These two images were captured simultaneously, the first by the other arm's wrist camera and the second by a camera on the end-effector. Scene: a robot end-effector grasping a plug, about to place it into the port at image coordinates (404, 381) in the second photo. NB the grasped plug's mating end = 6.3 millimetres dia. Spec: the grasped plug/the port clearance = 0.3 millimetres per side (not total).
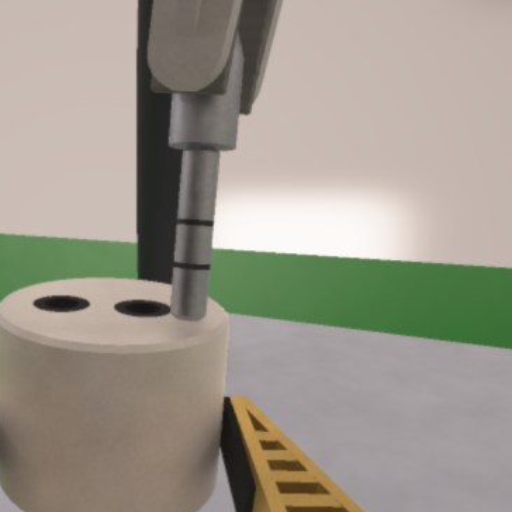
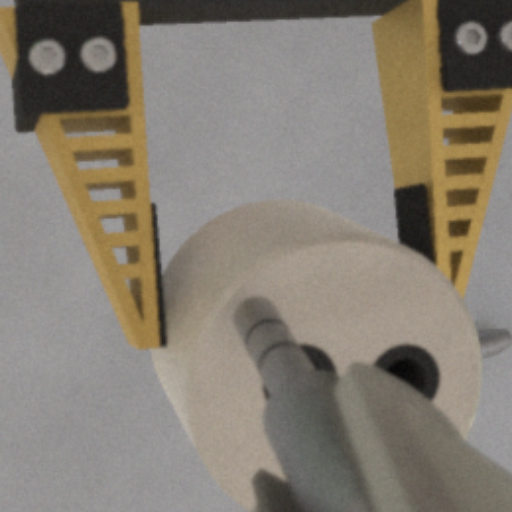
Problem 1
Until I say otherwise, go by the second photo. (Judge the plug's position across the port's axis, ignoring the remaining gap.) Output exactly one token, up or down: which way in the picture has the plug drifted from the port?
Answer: up
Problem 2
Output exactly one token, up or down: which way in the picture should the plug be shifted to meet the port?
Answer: down
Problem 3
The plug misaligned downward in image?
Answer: No
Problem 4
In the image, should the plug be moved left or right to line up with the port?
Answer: Right
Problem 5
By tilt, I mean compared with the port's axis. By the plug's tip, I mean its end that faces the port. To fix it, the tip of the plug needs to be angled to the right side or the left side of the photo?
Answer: It needs to be angled to the left side.
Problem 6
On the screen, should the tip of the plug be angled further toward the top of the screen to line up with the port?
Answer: No
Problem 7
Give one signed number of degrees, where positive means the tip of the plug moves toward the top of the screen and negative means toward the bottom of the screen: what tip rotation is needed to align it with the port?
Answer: -7.8
